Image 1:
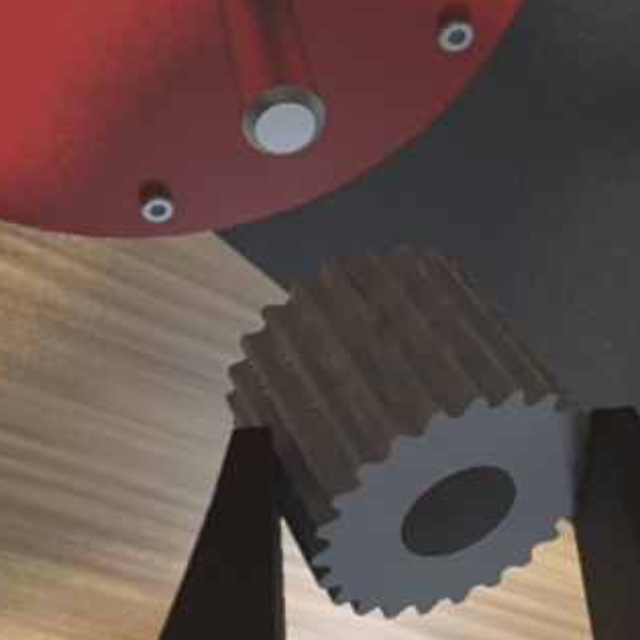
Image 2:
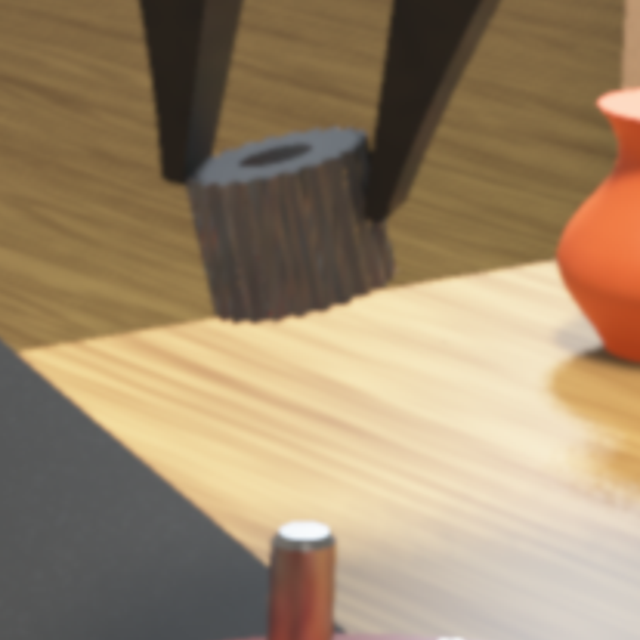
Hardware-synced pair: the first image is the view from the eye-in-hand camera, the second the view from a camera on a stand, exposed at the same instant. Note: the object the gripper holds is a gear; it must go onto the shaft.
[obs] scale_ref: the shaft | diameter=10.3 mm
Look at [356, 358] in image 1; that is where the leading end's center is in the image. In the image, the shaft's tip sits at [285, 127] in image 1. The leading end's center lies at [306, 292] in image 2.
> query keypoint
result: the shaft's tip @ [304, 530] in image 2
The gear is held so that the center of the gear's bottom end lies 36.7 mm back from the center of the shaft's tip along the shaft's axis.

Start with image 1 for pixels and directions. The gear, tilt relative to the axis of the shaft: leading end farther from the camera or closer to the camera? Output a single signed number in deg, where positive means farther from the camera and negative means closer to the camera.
+2
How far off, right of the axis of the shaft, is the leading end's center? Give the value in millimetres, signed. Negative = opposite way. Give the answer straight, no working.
+1.4
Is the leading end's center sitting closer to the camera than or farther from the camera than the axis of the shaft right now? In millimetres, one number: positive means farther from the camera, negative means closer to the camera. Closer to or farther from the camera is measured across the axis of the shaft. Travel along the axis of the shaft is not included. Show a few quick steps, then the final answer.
Image 1: leading end at [356, 358], shaft at [285, 127]
Image 2: leading end at [306, 292], shaft at [304, 530]
Let g be the gap along the axis, d the offset away from image 1's camera, and s the offset to the right in image 1
s ≈ 1.4 mm
In image 1 it looks 24.5 mm out along the axis: 0.61 g + 0.79 d - 0.01 s = 24.5
In image 2 it looks 35.7 mm out along the axis: 0.95 g + 0.31 d + 0.02 s = 35.7
Solving: g = 36.7 mm, d = 2.7 mm
Final answer: +2.7
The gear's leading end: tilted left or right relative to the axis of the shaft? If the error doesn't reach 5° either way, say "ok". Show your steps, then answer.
Leading end at [356, 358]
20 mm back along its center line: [448, 496]
If it were straight, that would be at [397, 518]
The difference has a component of 54.5 px right
At about 11.08 px/mm, that's 54.5 / 11.08 = 4.9 mm
Its back end leans asin(4.9 / 20) = 14° that way, so its leading end points left
Final answer: left
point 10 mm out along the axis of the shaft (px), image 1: [298, 179]
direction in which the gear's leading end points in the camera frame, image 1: [-0.33, -0.61, 0.72]
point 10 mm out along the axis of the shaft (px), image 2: [306, 467]
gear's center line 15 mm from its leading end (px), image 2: [285, 199]
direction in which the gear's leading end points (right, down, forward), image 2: [0.20, 0.97, 0.12]
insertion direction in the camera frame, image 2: [-0.05, 1.00, 0.08]
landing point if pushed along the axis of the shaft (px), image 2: [296, 525]
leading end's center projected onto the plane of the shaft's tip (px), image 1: [300, 140]
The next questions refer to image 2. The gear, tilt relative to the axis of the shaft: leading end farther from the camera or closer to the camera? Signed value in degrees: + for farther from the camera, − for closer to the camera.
+1
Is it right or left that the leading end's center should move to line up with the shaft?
right
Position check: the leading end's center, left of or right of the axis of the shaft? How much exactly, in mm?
1.2 mm left
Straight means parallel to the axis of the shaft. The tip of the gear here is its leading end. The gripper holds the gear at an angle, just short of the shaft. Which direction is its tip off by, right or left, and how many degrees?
Right, 14 degrees
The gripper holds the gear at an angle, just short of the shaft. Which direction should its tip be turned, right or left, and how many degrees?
Left, 14 degrees
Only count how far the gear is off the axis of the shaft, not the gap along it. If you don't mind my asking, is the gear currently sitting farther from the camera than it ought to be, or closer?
farther
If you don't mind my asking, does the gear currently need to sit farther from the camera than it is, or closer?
closer
